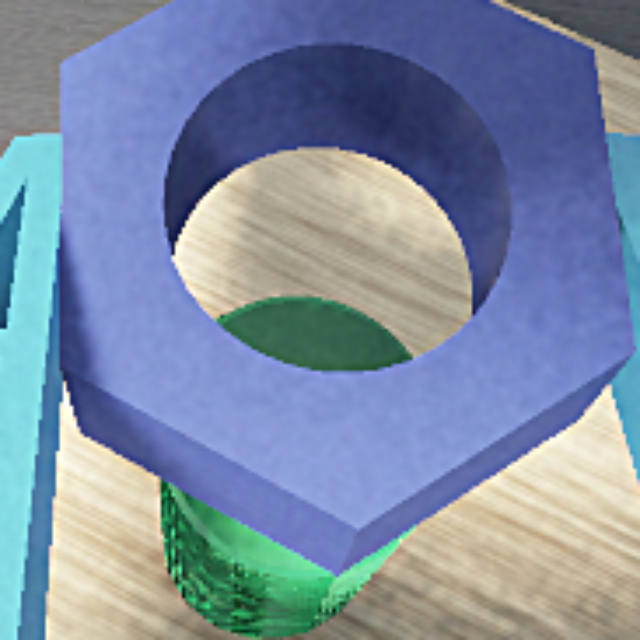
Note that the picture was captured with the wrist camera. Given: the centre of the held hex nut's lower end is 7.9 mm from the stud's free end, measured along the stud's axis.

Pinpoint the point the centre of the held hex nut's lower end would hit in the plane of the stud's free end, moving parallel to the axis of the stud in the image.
[313, 313]
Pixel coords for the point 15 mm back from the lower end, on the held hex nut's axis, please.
[332, 226]
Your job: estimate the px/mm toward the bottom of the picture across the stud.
12.4
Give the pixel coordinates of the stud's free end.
[299, 430]
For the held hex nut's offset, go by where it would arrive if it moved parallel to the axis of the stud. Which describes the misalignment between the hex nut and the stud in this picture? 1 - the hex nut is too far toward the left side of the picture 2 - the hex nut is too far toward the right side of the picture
2
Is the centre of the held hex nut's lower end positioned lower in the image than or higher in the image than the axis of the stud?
Higher
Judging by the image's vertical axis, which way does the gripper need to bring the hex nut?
Down
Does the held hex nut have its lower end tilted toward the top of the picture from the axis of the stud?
No
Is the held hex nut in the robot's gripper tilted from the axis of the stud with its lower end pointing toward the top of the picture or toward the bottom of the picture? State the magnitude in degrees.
2° down
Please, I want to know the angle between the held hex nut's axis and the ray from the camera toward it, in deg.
18
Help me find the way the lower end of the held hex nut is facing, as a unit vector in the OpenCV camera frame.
[0.01, 0.44, 0.90]
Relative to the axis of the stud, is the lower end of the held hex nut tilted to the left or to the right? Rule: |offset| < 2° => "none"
none
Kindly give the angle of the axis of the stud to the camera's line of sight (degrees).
11
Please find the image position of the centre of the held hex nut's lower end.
[320, 288]
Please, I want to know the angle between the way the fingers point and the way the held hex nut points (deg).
56
